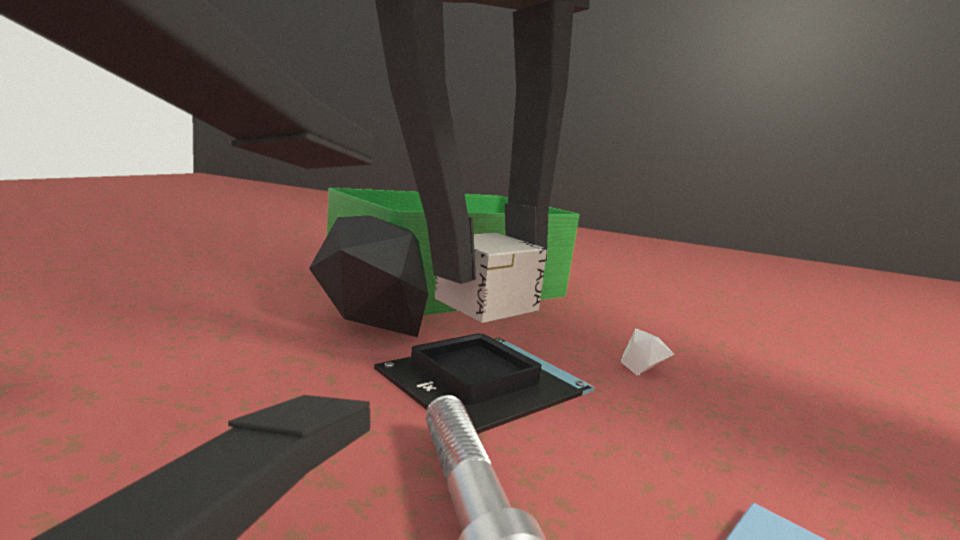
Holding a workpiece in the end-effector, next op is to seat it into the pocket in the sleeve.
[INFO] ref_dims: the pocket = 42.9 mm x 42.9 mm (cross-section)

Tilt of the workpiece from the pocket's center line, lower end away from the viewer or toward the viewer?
Away
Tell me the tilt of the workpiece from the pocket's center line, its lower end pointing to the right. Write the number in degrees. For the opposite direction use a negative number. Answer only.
1
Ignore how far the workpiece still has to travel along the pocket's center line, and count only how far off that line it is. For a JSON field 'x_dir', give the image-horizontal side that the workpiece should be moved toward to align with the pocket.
left
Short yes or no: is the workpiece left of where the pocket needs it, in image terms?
No
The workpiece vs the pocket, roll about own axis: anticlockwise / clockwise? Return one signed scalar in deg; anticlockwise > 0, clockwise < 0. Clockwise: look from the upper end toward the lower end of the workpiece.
-1
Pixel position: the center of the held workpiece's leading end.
(486, 305)
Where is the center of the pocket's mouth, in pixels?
(476, 356)
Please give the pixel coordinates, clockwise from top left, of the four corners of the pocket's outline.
(418, 347), (480, 335), (535, 364), (471, 382)
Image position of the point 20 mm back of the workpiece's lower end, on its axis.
(490, 266)
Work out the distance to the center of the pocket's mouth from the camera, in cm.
26.5 cm
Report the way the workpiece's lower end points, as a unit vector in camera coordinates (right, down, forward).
[-0.09, 0.96, 0.26]
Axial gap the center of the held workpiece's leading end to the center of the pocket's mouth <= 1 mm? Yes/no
No
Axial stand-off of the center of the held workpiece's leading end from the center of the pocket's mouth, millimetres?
28.1 mm
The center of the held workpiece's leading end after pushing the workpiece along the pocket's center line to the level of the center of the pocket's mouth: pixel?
(479, 357)
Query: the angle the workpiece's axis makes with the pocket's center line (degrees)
2
